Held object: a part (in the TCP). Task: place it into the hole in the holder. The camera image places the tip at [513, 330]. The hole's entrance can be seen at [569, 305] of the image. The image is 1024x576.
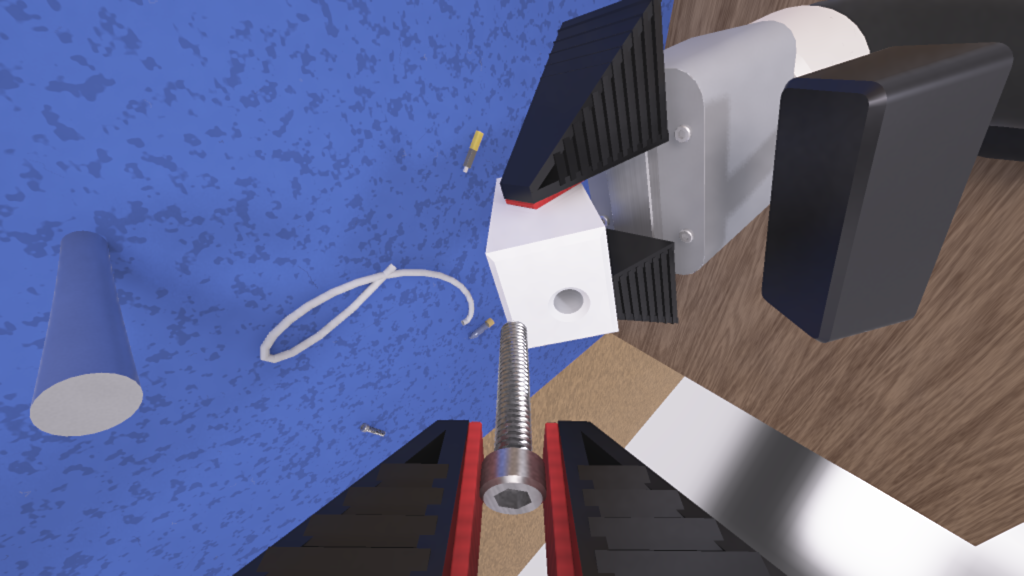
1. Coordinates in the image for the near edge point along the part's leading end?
[512, 320]
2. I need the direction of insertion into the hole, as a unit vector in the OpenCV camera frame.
[0.01, -0.52, 0.85]
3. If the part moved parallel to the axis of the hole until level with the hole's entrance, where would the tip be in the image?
[513, 309]
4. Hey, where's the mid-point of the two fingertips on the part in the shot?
[513, 447]
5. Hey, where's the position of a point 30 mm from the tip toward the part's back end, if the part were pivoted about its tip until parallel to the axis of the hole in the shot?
[513, 455]
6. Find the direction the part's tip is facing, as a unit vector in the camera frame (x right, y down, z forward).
[0.01, -0.54, 0.84]
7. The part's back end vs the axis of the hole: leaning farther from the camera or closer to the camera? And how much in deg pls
Farther, 1°
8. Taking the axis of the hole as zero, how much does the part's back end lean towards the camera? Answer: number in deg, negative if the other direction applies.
-1
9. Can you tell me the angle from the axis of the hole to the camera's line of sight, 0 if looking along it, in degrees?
35°
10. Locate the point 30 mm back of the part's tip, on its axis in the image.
[513, 457]
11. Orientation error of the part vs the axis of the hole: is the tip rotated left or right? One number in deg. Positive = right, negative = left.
0
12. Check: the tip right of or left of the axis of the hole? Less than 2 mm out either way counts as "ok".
Left
